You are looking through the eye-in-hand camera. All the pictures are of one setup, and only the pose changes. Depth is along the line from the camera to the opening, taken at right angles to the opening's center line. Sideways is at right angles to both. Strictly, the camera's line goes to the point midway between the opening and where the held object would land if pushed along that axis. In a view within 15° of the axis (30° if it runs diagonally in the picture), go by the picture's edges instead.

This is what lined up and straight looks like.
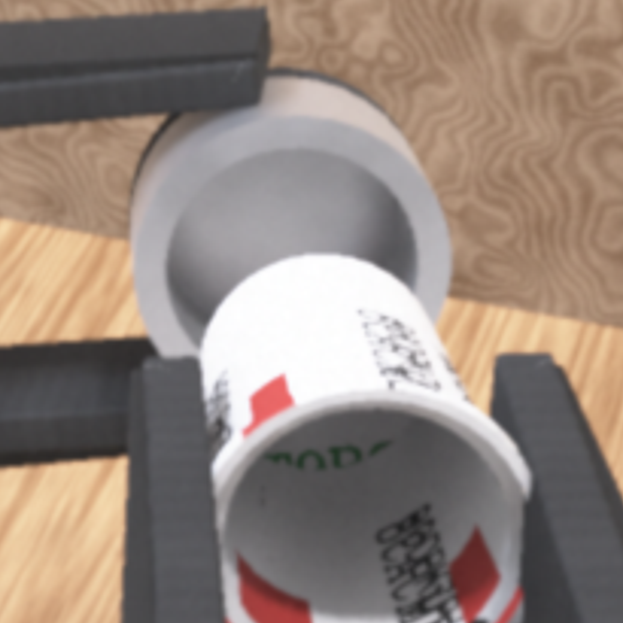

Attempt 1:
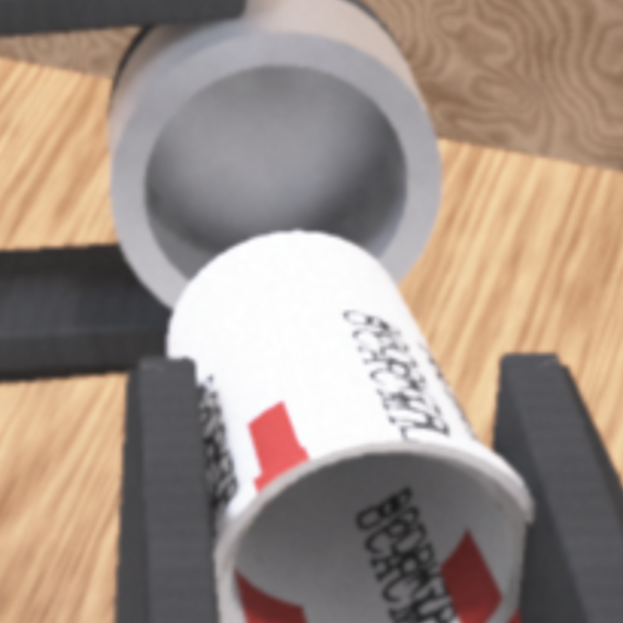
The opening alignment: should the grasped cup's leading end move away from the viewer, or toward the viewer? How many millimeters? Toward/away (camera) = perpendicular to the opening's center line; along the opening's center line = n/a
toward, 5.6 mm
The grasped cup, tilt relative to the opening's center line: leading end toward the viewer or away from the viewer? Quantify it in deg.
toward, 5°

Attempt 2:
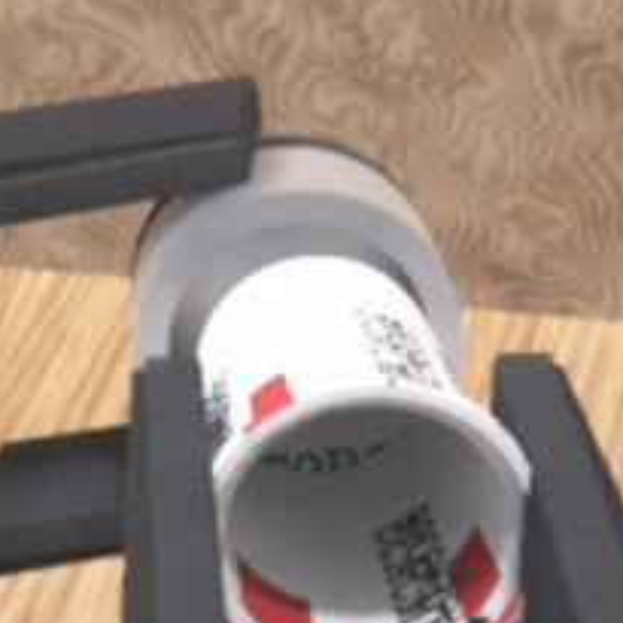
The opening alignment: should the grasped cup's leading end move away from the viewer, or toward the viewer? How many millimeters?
away, 4.6 mm
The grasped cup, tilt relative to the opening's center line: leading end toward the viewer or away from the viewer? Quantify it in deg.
0°

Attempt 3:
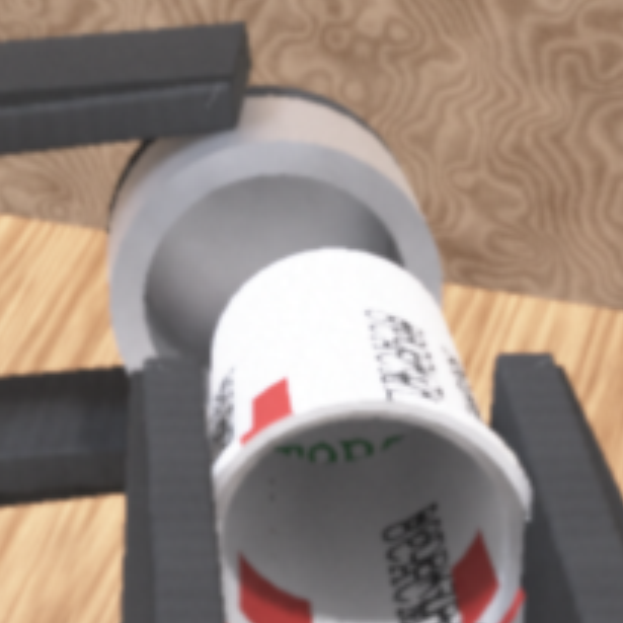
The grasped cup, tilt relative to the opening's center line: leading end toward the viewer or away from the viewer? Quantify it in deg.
toward, 1°

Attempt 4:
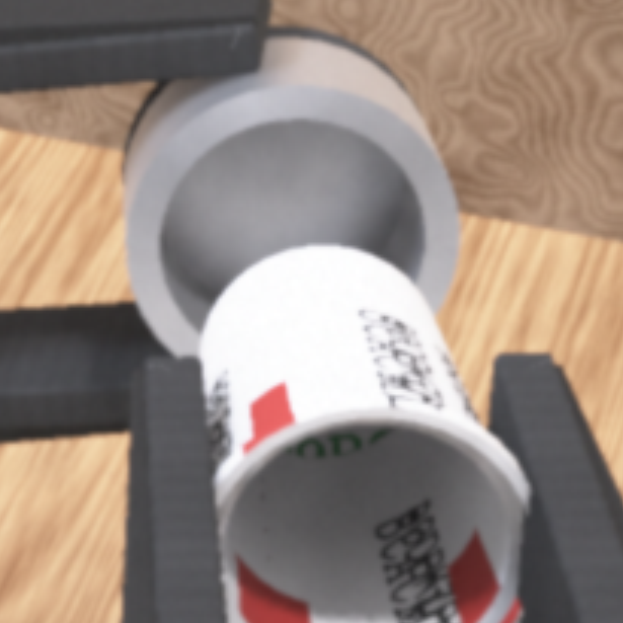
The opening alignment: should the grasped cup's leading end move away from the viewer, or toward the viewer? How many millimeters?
toward, 4.2 mm
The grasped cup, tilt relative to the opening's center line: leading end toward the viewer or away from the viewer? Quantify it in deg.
0°

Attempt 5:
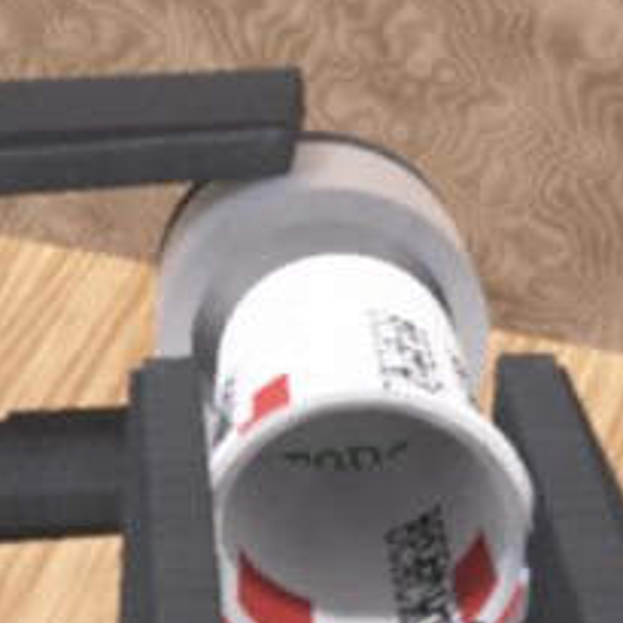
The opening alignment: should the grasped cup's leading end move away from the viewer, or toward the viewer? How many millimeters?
away, 4.3 mm

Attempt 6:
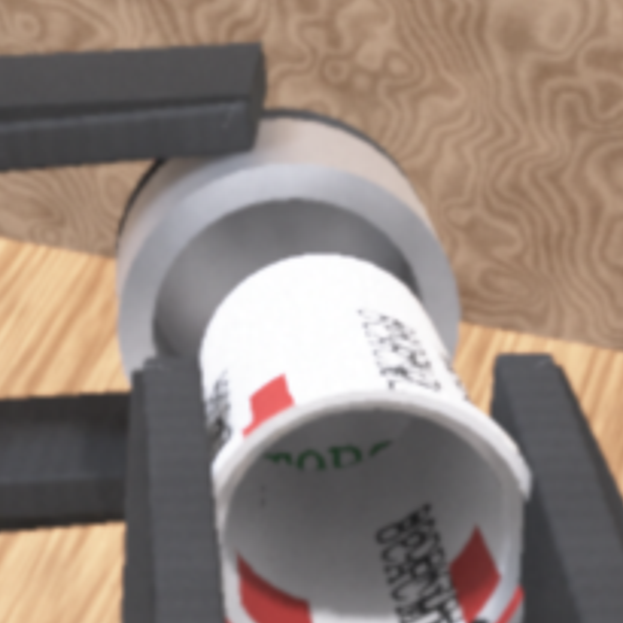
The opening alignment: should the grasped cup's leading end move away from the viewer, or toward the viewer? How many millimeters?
toward, 0.6 mm
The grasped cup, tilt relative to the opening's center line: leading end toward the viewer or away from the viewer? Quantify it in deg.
0°

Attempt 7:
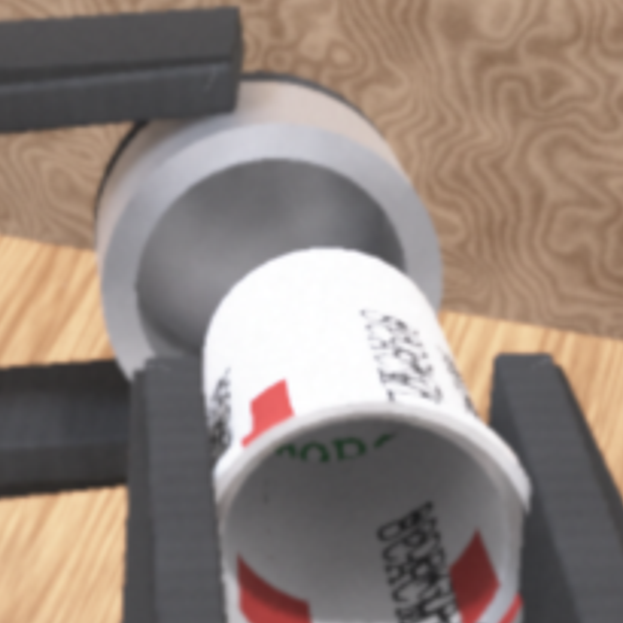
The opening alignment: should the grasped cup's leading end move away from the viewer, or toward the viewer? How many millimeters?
toward, 4.2 mm
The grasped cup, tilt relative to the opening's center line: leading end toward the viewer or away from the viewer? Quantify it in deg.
toward, 1°
